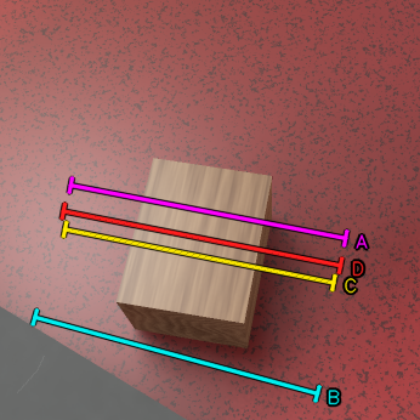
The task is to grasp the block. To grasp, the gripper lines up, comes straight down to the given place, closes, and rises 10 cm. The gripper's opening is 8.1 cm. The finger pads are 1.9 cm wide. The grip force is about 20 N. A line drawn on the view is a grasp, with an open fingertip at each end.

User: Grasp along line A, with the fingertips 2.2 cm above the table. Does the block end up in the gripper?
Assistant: Yes.
